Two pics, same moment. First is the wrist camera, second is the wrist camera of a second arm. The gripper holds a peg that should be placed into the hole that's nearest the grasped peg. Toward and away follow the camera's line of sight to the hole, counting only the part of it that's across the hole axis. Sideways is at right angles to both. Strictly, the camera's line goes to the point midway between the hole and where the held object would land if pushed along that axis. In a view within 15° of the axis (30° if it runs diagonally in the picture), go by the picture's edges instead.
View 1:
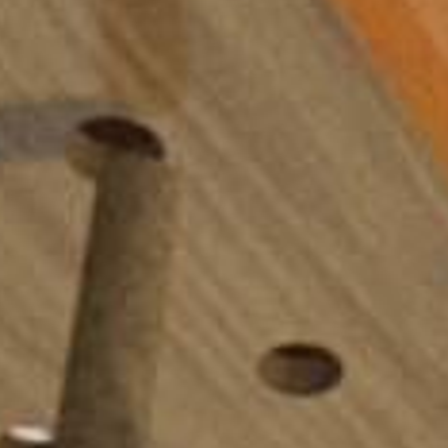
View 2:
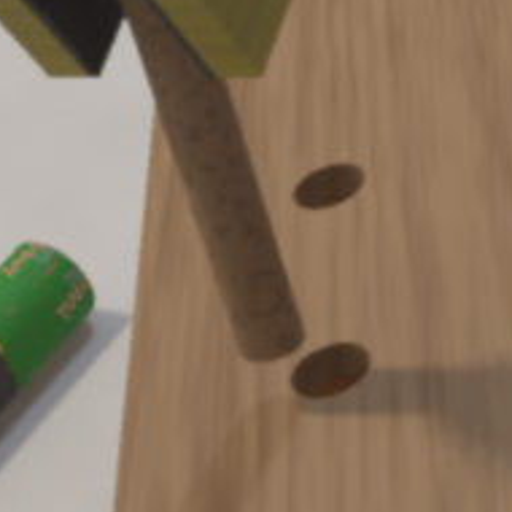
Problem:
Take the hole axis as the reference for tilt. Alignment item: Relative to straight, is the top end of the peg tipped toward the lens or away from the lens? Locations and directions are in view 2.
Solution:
The top end is tipped 3° away from the lens.
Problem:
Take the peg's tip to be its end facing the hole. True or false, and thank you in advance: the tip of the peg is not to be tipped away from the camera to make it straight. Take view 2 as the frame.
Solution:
False
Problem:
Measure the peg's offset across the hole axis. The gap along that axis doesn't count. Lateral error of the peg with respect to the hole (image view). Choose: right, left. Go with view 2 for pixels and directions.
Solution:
Left
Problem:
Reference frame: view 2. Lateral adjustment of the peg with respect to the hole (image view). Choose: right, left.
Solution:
Right
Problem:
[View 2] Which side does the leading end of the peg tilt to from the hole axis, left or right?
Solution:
left
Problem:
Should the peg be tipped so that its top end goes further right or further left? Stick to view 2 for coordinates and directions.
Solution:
left
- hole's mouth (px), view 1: x=114, y=152
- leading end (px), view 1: x=139, y=181
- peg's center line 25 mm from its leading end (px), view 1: x=106, y=399
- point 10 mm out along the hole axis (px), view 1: x=104, y=223
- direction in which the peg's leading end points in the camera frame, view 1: [0.04, -0.76, 0.64]
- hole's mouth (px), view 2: x=330, y=370
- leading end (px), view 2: x=272, y=342
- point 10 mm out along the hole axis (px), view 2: x=304, y=309
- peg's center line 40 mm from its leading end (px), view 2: x=178, y=54
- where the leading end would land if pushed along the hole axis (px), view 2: x=292, y=388
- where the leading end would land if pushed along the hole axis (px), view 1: x=146, y=126
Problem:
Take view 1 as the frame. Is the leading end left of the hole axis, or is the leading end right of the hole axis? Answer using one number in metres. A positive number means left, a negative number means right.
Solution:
-0.003
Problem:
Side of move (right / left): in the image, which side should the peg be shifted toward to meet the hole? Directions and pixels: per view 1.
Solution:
Left
